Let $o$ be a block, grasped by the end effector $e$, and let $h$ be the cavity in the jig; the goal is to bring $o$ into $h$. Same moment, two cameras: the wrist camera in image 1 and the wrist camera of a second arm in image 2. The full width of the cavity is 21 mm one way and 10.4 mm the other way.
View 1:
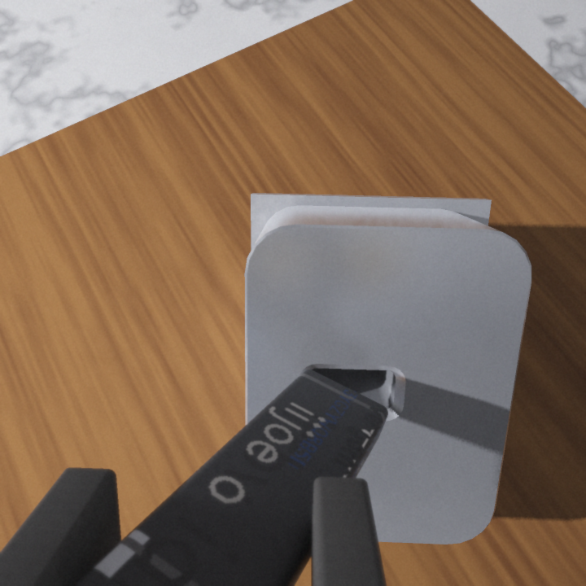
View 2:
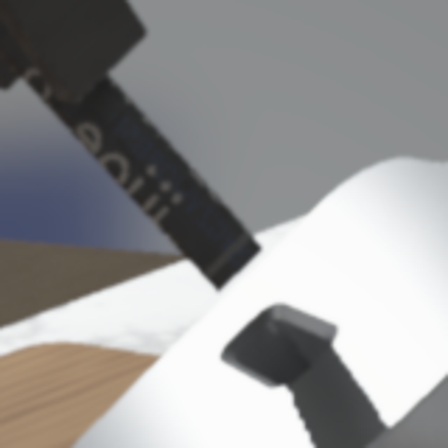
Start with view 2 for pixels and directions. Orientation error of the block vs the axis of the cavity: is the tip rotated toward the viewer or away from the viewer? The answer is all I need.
toward
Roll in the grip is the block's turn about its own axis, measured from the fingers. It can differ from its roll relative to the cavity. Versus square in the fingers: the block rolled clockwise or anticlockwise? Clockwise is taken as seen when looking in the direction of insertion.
clockwise
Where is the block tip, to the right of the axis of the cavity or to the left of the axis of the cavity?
right
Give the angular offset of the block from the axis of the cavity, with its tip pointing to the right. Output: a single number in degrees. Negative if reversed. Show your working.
Tip at (241, 269)
30 mm back along its center line: (108, 122)
If it were straight, that would be at (128, 112)
The difference has a component of 22.6 px to the left
At about 7.1 px/mm, that's 22.6 / 7.1 = 3.2 mm
Its rear end leans asin(3.2 / 30) = 6° that way, so its tip points to the right
Final answer: 6
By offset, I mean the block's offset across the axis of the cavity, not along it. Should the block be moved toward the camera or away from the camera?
toward the camera
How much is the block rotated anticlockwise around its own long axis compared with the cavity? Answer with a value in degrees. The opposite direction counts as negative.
-15
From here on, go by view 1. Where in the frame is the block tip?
(340, 404)
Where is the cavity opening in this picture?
(351, 392)
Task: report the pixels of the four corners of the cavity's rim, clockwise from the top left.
(307, 371), (397, 374), (394, 414), (306, 411)
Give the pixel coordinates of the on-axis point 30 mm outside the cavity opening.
(365, 471)
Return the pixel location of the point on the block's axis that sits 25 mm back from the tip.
(288, 469)
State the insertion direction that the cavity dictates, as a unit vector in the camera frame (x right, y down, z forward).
[0.03, -0.27, 0.96]
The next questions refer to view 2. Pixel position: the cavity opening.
(276, 343)
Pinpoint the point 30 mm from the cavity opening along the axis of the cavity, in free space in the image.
(169, 196)
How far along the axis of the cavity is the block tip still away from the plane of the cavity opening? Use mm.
11.8 mm
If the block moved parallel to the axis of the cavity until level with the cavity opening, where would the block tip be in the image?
(281, 324)
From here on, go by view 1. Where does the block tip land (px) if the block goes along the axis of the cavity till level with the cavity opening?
(337, 379)
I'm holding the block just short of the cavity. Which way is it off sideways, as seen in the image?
Left.
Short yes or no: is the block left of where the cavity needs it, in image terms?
Yes
